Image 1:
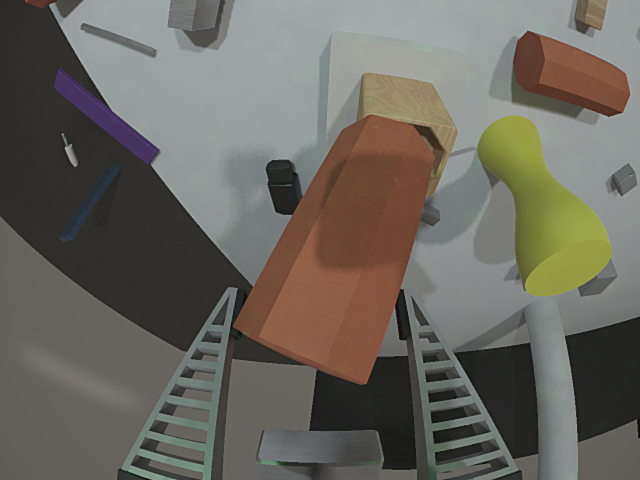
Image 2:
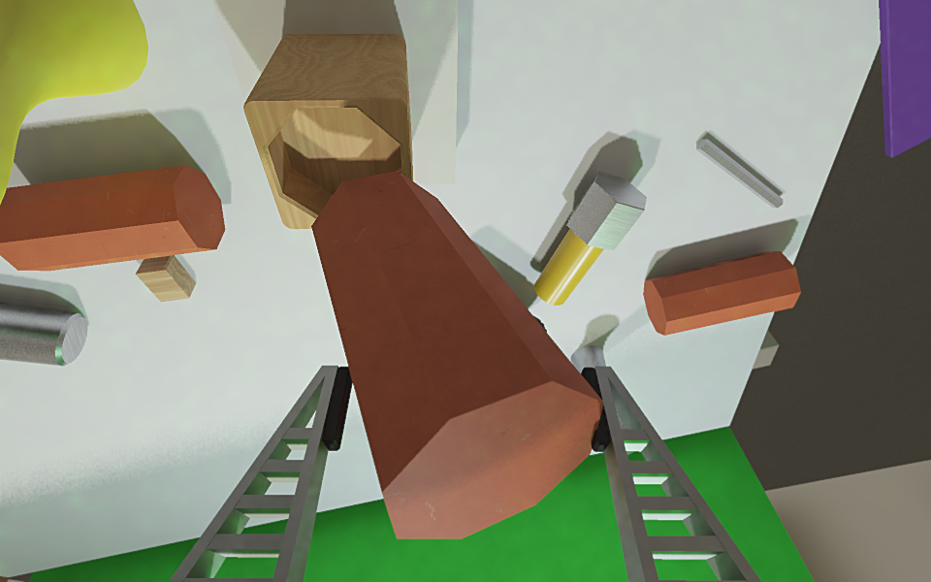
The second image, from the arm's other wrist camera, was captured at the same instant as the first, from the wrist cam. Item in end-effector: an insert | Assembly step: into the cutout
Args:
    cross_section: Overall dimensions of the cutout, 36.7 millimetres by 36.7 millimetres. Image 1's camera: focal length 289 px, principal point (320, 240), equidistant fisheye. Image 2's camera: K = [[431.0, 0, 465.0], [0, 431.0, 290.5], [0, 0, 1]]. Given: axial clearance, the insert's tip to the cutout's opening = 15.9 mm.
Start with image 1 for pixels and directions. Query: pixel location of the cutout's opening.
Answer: (403, 159)

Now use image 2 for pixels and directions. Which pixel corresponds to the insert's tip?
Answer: (381, 234)

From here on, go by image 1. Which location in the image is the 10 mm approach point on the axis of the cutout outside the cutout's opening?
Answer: (405, 173)

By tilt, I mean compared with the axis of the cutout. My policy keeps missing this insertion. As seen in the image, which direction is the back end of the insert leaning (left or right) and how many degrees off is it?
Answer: Left, 18 degrees

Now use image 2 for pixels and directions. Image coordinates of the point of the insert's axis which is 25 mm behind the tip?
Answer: (405, 281)

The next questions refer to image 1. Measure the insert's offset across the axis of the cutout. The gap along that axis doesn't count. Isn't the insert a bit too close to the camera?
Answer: Yes

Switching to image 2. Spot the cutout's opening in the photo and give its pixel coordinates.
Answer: (339, 171)

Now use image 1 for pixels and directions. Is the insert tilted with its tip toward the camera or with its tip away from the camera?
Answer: It's tilted 3° with its tip toward the camera.

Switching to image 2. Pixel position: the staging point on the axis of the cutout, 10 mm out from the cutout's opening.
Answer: (335, 190)

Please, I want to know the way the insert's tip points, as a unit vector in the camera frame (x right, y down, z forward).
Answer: [-0.38, -0.57, 0.73]

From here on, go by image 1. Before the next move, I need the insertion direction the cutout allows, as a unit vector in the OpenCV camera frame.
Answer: [0.11, -0.79, 0.60]

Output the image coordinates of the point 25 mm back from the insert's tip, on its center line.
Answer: (366, 203)

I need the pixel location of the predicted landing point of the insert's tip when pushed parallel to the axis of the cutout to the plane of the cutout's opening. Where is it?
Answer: (383, 134)

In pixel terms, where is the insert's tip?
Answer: (385, 156)

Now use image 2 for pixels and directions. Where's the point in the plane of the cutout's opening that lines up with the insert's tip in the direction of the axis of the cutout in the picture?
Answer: (382, 202)
